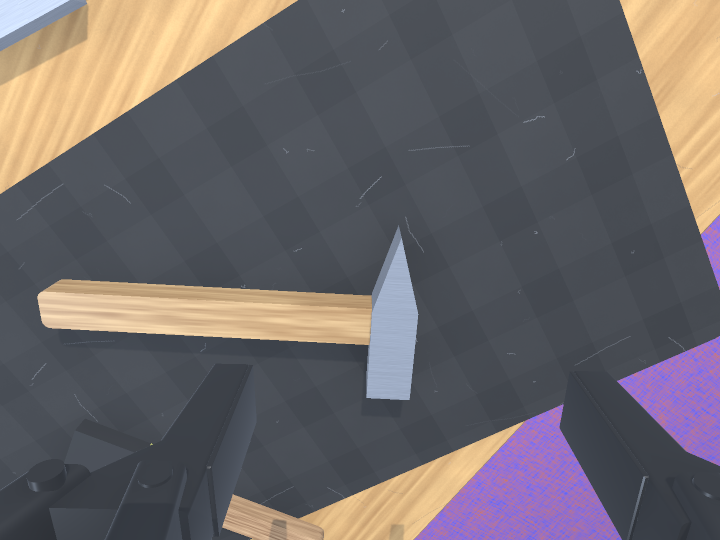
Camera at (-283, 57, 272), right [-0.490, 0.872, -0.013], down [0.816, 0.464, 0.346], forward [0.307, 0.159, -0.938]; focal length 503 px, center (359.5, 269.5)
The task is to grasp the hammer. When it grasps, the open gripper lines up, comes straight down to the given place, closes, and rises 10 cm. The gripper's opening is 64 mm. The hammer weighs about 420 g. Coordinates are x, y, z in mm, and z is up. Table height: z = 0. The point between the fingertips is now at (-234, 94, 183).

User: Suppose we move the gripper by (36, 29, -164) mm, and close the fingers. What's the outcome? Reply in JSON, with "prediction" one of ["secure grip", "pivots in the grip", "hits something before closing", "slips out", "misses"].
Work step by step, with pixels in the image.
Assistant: Open fingertips: (337, 291) and (454, 293)
Their height above the table: 19 mm
Way in: clear.
The fingers overlap it by 6 mm from their tips.
Width at the pads: 22 mm
Once gripped, the pads press on it about 15° from head-on.
Weight: about 420 g
Center of mass: (371, 326), 28 mm horizontally from the middle of where it's gripped
The pads can hold that.
Answer: {"prediction": "secure grip"}

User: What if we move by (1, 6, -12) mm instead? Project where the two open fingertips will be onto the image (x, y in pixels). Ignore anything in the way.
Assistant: (287, 376) and (562, 381)

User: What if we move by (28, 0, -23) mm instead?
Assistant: (227, 423) and (467, 428)
